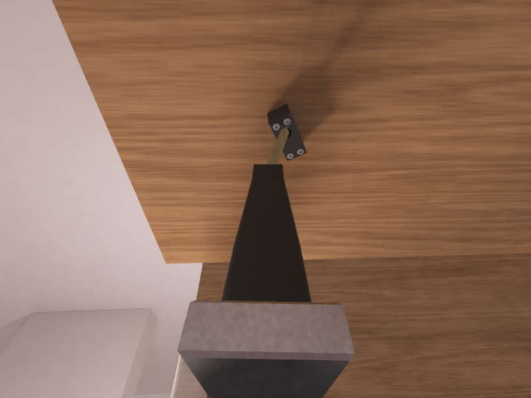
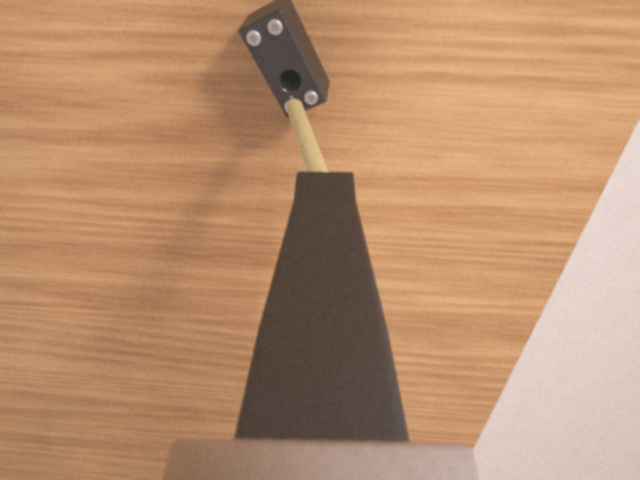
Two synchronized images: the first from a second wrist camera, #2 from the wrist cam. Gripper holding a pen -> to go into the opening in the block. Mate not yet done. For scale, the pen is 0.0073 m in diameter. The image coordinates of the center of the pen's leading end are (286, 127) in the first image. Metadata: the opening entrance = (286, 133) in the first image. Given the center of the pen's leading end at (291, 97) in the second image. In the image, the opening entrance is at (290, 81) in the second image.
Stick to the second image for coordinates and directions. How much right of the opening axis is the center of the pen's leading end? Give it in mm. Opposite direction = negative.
2.5
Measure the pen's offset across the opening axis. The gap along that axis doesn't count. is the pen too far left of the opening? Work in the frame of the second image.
no
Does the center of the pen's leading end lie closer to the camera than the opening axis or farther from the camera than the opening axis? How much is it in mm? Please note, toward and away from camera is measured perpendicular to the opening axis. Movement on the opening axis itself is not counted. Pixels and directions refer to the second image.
farther, 6.3 mm
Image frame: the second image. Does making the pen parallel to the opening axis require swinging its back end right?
no
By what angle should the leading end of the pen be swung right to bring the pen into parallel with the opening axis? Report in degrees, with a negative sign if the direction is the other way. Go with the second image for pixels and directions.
15
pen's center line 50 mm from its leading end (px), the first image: (276, 154)
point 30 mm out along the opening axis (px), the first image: (290, 148)
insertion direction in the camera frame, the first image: [-0.05, -0.65, 0.76]
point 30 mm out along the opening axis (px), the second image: (281, 109)
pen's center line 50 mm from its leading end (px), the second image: (310, 150)
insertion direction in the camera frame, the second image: [0.08, -0.65, 0.76]
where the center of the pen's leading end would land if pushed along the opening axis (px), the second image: (291, 95)
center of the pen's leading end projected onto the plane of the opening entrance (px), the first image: (286, 126)
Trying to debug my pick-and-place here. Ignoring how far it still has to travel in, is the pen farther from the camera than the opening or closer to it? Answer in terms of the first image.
Closer
